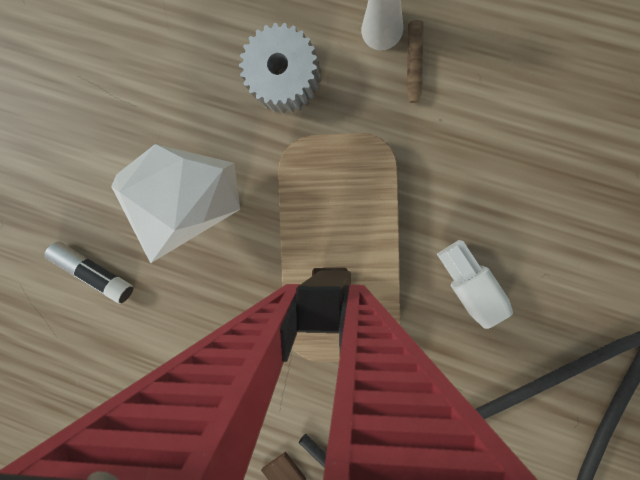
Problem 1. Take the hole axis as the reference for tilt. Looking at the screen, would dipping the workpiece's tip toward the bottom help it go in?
No

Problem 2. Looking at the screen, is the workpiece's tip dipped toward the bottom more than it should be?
Yes

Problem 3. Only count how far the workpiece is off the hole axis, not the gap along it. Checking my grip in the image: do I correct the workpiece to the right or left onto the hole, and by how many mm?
Left, 2 mm

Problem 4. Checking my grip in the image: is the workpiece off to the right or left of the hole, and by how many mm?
Right, 2 mm

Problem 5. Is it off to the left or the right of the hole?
right
